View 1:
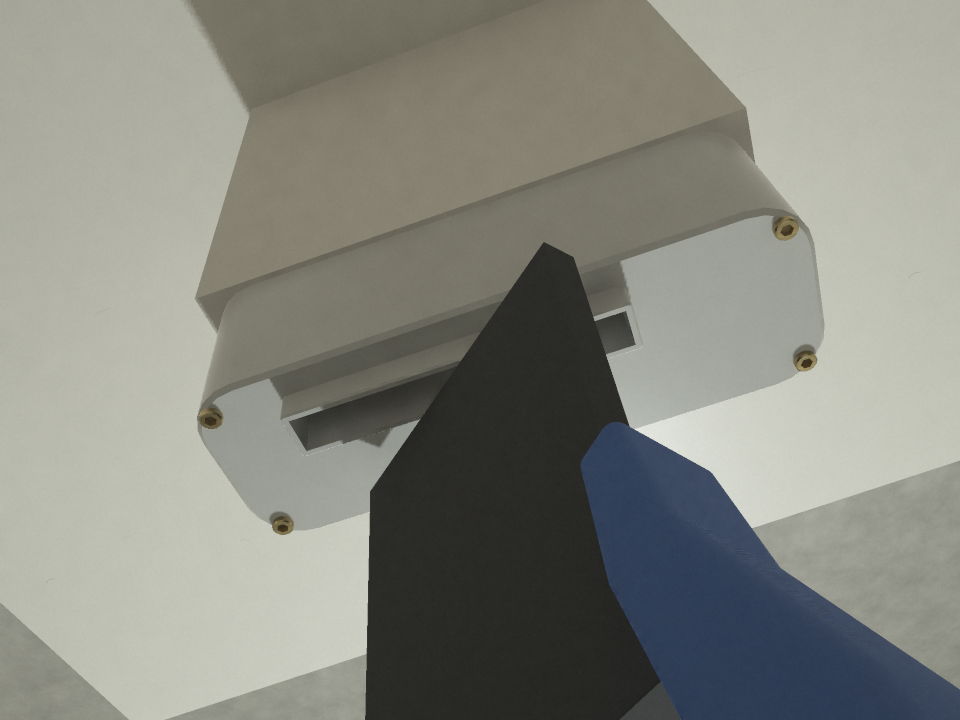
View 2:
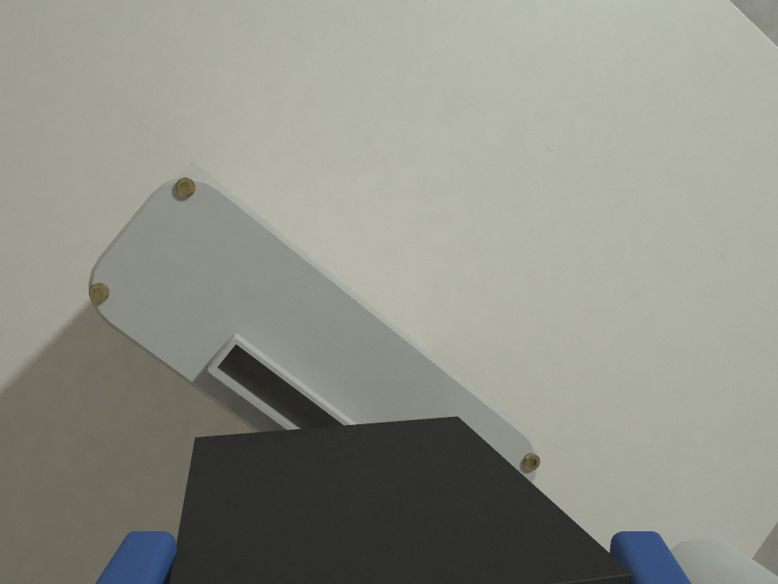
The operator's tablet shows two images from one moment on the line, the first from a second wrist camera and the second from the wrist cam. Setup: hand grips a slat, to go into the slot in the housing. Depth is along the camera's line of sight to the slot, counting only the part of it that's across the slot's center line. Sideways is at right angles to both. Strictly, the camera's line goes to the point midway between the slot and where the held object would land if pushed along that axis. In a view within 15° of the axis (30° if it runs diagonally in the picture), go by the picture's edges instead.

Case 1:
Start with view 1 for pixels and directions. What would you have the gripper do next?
Twist the slat 41° clockwise, as seen from its rear end. Then guide it straight in.
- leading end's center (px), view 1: x=463, y=382
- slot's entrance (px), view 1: x=460, y=383
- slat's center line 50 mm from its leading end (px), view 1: x=485, y=579
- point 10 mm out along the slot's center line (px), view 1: x=465, y=415
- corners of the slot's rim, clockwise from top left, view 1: x=288, y=421, x=626, y=310, x=635, y=344, x=306, y=451
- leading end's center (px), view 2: x=331, y=438
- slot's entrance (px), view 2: x=333, y=438
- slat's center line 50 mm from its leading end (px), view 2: x=364, y=514
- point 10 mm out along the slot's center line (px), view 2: x=338, y=449
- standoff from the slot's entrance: 0.5 mm
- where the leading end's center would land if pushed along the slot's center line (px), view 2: x=331, y=437
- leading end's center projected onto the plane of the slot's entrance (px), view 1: x=463, y=381
